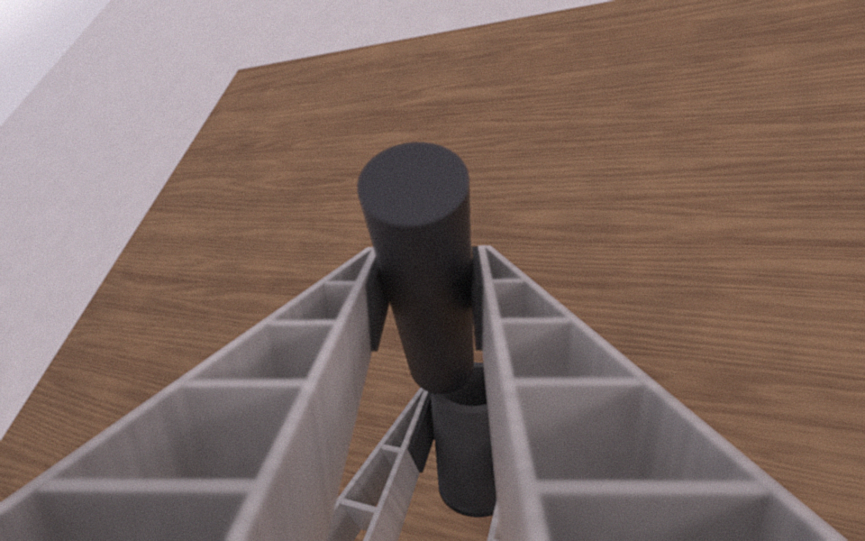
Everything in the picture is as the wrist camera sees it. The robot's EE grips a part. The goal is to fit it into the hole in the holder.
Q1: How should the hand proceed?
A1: Tilt the part's rear end 34 degrees away from the viewer, pivoting on its tip. Shift the part 9.7 mm to the right and 0.6 mm toward the viewer. Then guide it straight in.
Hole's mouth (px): (473, 385)
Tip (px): (441, 362)
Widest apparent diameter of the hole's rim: 68 px
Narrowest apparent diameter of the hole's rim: 40 px
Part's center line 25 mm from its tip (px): (435, 326)
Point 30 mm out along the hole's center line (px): (469, 299)
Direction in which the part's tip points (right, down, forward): [0.08, 0.55, 0.83]
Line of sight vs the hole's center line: 55 degrees
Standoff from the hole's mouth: 8.4 mm
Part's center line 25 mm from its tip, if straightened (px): (436, 290)
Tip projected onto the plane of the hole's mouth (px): (442, 385)
